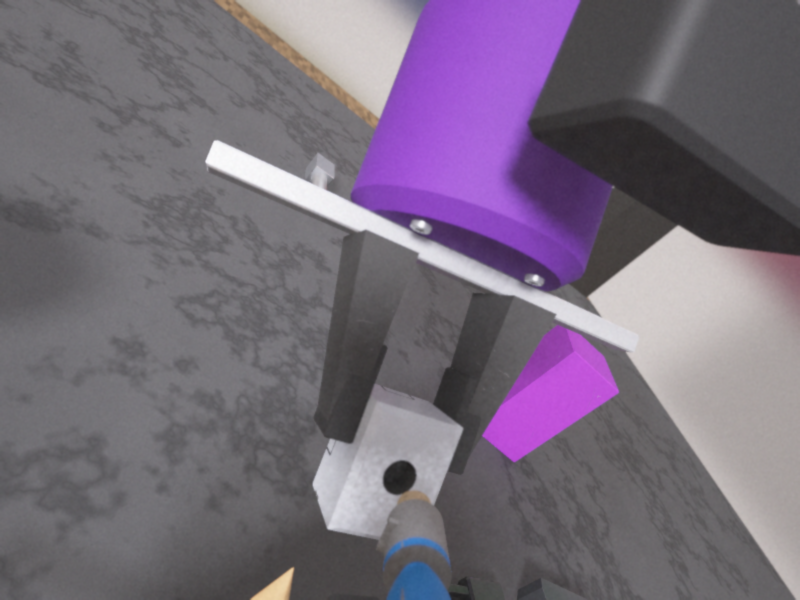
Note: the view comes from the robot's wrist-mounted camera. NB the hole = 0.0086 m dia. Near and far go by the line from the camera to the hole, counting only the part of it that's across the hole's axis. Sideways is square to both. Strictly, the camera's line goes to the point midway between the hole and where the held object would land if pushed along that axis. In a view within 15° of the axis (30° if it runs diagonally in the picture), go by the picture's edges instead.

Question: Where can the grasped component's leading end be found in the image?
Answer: [414, 505]
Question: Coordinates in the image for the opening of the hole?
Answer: [399, 477]
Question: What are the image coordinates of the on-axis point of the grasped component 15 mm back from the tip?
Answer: [416, 551]
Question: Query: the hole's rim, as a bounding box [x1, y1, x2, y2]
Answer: [382, 460, 416, 495]
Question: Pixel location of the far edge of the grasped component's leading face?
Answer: [422, 519]
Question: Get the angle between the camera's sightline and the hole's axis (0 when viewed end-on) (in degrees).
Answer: 31.6
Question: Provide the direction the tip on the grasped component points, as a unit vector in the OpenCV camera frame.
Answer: [0.00, -0.14, 0.99]
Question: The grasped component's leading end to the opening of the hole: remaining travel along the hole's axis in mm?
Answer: 10.1 mm
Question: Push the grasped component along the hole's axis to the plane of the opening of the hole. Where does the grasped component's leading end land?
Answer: [399, 484]
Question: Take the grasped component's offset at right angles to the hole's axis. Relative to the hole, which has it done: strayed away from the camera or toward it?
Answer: away
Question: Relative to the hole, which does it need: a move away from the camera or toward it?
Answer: toward
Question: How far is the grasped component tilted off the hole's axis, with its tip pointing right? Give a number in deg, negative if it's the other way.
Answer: 17.2
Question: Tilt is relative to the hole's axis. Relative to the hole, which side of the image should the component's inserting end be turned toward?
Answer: Left
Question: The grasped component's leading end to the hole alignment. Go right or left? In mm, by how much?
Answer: 1.0 mm right
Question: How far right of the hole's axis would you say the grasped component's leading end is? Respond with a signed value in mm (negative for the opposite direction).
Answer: -1.0
